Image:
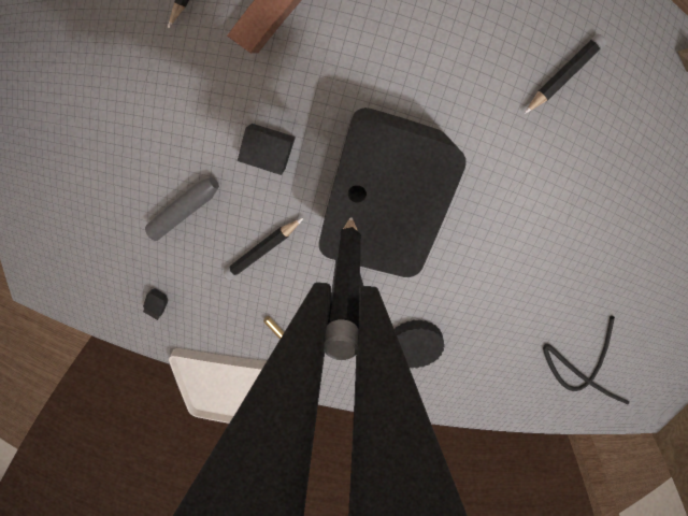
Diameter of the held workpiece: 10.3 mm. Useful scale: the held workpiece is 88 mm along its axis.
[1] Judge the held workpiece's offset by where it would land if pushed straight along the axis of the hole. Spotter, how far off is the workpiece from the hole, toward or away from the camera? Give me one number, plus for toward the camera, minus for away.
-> +3 mm
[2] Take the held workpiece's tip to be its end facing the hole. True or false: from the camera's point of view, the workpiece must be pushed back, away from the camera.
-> True
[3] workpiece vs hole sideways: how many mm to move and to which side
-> 2 mm, right
